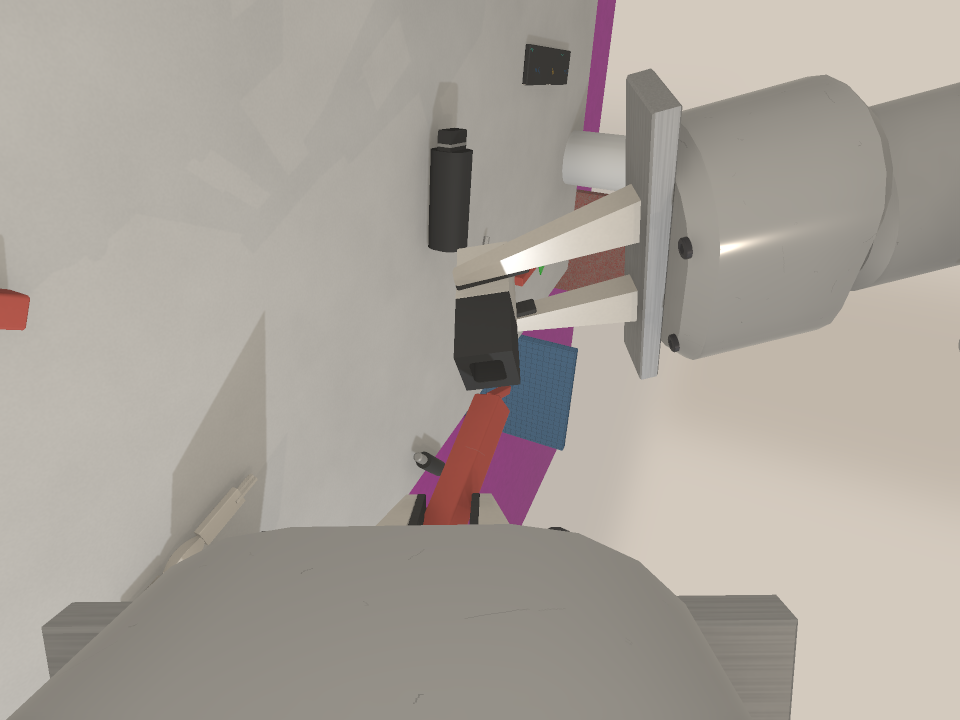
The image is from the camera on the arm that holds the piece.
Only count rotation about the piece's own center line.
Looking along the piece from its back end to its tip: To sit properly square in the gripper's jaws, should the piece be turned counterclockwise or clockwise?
clockwise
